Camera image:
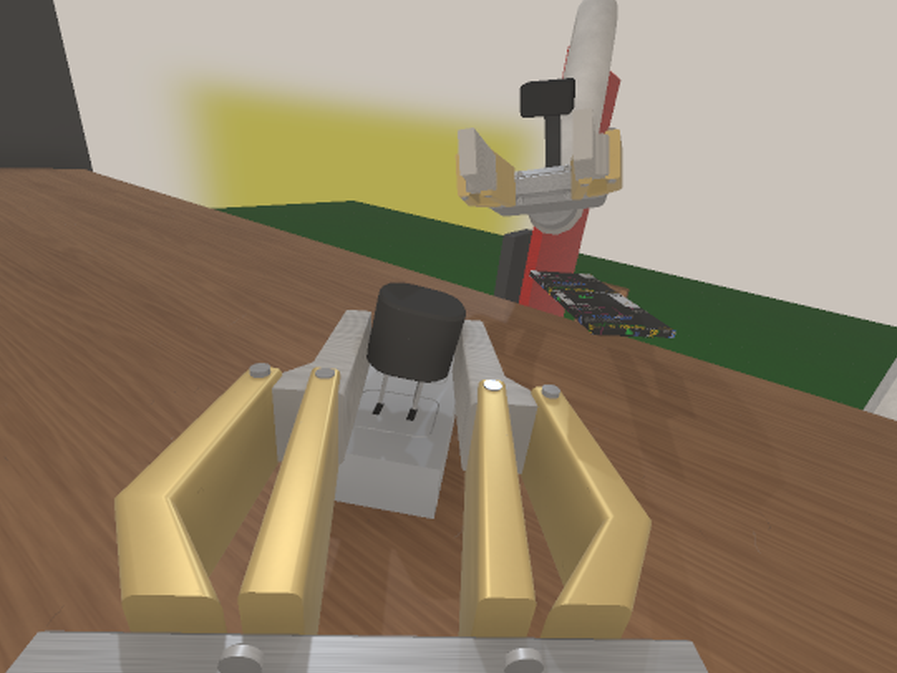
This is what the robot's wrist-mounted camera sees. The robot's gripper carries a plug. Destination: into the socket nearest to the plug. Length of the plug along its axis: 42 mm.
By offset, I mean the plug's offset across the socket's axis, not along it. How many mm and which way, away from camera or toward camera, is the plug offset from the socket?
3 mm away from the camera.
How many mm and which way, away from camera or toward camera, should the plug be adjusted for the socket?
3 mm toward the camera.
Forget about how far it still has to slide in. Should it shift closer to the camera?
Yes
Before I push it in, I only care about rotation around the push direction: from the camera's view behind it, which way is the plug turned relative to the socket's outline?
Counterclockwise
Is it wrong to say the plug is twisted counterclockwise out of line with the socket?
No
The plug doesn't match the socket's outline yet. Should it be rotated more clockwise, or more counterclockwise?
It should be rotated more clockwise.
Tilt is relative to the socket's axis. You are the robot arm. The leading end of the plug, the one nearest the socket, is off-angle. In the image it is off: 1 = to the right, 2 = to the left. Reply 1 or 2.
2
